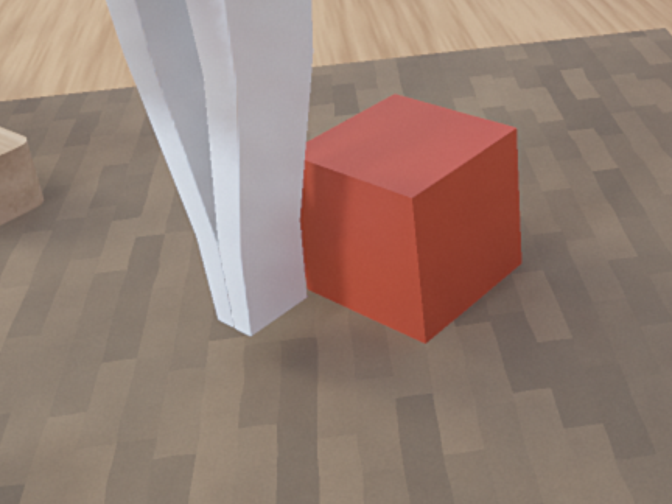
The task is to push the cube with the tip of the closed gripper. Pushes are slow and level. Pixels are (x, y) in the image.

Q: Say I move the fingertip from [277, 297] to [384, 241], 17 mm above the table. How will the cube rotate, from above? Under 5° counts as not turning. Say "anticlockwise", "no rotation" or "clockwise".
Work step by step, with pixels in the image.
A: In the image, it goes mostly right.
The center of mass is at [409, 210]. Projected to the push's height, it's at [410, 227].
The push's line passes through the center of mass.
Pushing right, through the center of mass, slides it with almost no turn.
Answer: no rotation
